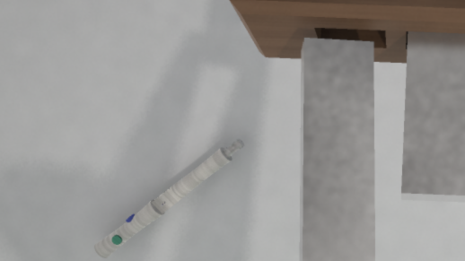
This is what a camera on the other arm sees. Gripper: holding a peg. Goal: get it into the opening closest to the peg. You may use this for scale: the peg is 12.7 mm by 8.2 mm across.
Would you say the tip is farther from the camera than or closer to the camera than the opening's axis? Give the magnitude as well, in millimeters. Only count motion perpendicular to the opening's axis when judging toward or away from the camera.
Closer, 3 mm
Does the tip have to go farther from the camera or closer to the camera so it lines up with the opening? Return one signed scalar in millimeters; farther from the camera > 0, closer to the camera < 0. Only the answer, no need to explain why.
3
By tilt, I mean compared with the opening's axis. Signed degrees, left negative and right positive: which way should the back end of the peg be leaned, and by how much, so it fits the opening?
-4°
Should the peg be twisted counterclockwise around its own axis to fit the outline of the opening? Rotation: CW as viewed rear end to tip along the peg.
Yes
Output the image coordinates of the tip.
[336, 46]
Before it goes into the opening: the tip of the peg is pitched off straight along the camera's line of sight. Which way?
Toward the lens
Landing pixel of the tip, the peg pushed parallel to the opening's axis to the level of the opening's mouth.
[337, 31]
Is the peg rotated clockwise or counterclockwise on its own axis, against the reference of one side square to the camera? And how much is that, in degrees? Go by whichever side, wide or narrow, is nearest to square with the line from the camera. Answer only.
Clockwise, 7 degrees
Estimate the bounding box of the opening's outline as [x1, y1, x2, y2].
[314, 27, 386, 48]
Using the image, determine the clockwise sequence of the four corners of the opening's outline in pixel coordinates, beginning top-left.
[314, 27], [385, 30], [386, 48], [320, 45]
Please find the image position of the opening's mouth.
[351, 38]
